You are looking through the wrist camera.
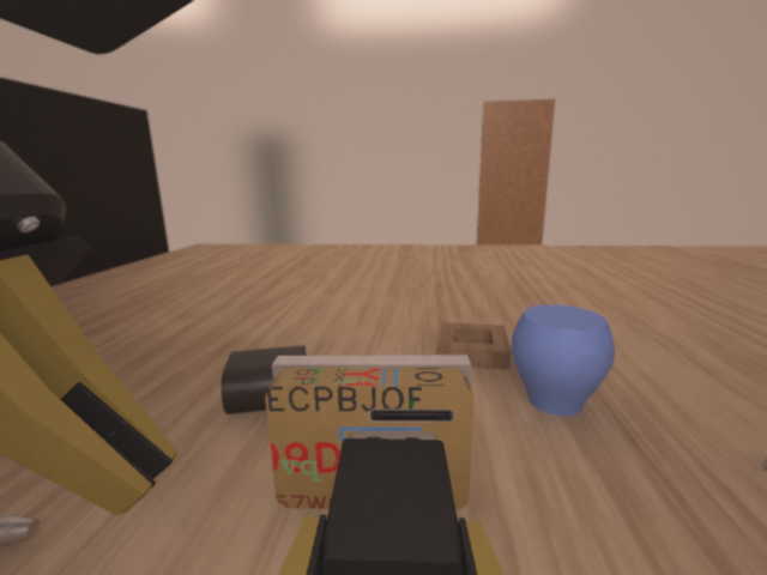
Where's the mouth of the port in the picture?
(411, 415)

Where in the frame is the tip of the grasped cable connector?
(392, 436)

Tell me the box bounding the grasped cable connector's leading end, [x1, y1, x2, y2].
[349, 430, 436, 443]

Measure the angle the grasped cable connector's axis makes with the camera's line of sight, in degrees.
36°

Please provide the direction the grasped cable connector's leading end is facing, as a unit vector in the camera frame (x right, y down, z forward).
[0.03, -0.27, 0.96]

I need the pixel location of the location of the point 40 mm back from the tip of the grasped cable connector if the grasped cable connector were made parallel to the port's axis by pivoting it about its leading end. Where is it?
(392, 544)

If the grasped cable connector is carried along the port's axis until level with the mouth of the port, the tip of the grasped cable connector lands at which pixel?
(393, 421)

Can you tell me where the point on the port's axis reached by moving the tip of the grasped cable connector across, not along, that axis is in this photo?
(412, 431)

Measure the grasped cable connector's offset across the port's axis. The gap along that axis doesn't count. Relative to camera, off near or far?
Far

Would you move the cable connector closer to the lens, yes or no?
Yes

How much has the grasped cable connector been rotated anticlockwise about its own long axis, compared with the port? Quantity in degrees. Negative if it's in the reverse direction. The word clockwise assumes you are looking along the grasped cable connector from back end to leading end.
-1
